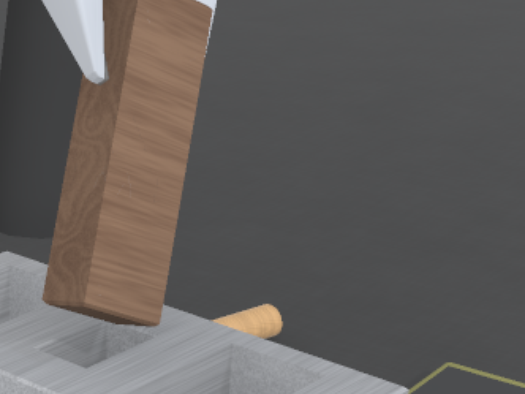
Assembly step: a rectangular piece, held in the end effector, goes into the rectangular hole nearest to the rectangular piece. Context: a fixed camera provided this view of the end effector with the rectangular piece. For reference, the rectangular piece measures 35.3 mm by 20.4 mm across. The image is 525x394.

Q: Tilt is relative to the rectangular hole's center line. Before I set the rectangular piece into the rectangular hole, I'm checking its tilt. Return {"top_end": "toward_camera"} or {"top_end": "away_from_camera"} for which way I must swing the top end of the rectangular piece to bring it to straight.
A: {"top_end": "toward_camera"}
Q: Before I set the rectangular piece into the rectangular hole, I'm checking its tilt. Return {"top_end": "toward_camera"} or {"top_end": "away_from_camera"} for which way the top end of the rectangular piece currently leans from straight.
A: {"top_end": "away_from_camera"}
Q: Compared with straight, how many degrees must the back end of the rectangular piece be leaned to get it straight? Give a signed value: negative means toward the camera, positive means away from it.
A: -29°
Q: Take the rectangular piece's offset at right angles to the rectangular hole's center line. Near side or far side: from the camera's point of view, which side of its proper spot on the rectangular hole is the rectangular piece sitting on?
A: Near side
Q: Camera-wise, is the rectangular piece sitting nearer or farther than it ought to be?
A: nearer
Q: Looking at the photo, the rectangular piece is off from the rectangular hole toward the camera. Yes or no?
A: Yes
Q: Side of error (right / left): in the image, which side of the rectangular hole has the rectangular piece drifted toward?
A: Right
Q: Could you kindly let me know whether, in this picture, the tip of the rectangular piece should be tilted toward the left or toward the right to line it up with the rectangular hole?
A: The tip should be tilted toward the right.
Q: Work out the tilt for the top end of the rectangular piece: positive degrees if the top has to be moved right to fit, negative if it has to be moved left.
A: -8°
